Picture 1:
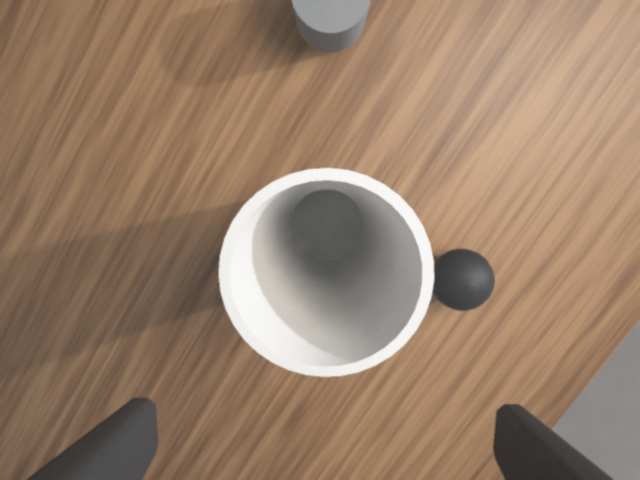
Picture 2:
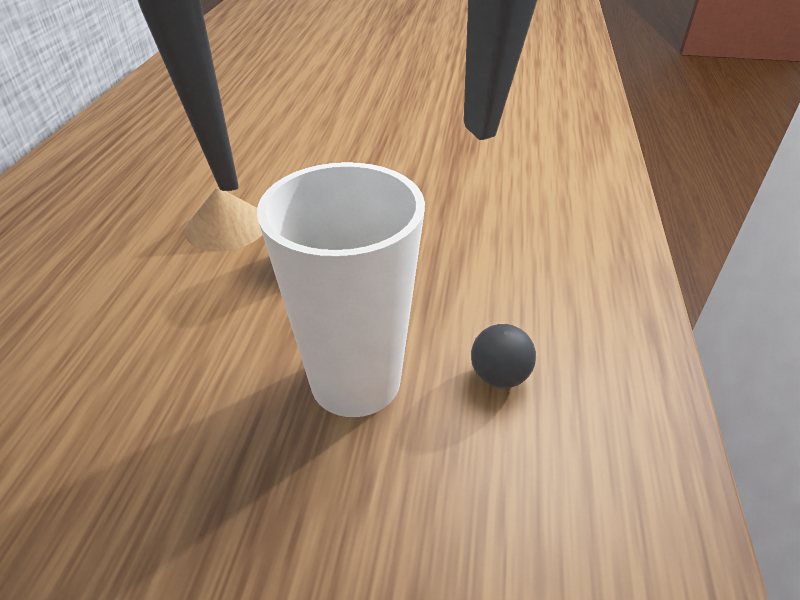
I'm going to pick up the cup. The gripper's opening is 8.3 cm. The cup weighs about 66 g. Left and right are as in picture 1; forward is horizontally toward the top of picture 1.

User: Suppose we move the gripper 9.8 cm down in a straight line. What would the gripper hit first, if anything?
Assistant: Nothing
